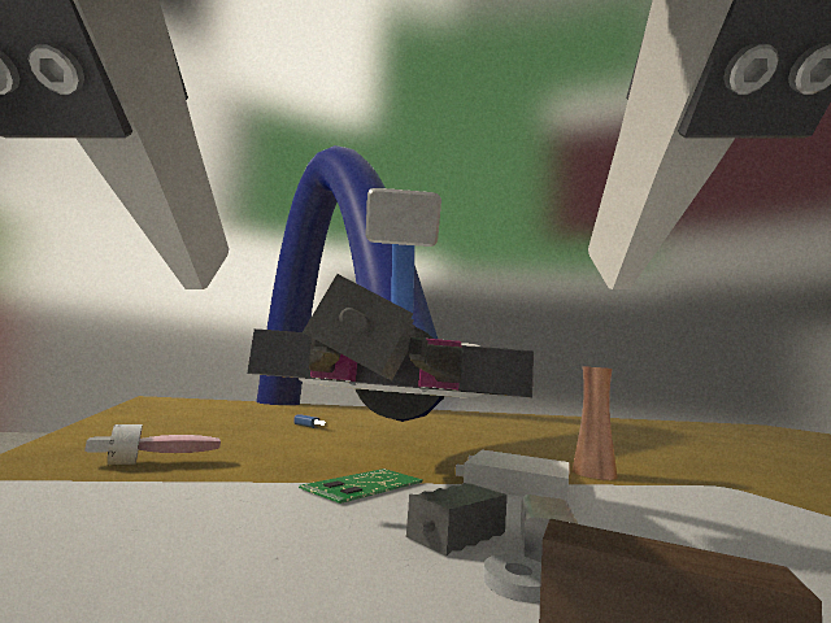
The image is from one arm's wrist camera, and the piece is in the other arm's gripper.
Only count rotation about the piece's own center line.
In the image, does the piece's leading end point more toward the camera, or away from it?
Toward
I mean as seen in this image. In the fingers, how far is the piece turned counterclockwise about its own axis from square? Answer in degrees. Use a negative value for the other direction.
-24
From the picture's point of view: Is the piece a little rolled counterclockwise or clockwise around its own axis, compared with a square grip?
Clockwise
